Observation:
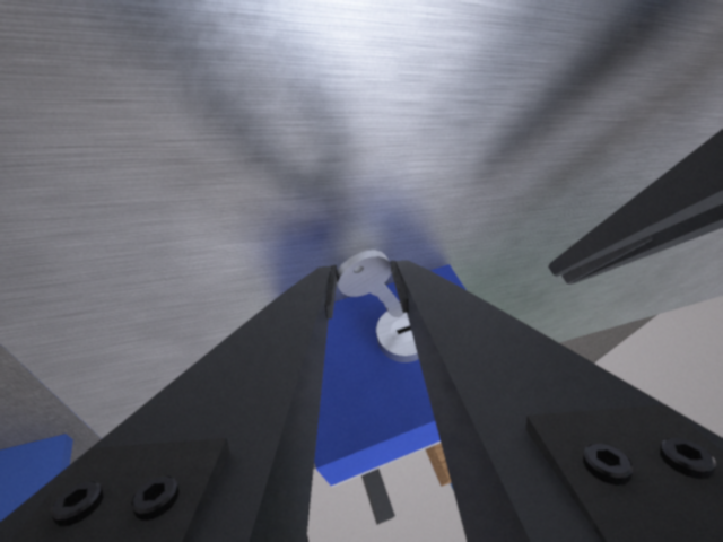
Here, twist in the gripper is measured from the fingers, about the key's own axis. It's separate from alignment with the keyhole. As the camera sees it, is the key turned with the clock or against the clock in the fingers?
against
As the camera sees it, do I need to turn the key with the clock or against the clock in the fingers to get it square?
with
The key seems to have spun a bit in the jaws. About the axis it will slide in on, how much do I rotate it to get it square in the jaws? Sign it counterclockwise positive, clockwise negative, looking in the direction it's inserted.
-20°
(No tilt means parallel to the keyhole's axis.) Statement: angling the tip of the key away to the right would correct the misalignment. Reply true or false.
false
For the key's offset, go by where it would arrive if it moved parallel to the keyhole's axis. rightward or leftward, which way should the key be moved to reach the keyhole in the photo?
rightward
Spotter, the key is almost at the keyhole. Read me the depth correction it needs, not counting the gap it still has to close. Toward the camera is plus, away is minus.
+2.8 mm
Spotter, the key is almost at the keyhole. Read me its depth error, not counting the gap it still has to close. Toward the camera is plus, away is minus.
-2.8 mm
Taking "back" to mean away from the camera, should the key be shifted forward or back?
forward
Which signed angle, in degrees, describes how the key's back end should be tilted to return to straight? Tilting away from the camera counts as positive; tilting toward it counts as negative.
+10°
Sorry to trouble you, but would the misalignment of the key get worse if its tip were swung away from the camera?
Yes
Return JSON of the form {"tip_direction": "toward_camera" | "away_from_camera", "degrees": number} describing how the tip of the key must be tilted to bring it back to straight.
{"tip_direction": "toward_camera", "degrees": 10}
